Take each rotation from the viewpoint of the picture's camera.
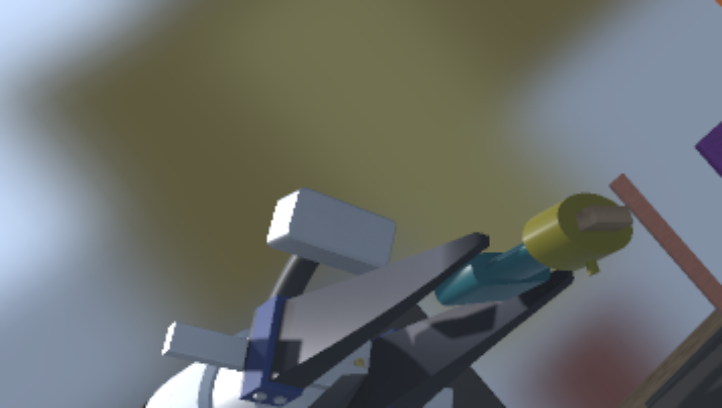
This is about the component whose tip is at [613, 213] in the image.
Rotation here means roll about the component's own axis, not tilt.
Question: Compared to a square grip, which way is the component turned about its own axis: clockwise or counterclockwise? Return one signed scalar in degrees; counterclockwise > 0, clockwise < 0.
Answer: 21
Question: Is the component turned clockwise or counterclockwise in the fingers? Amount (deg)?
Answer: counterclockwise, 21°
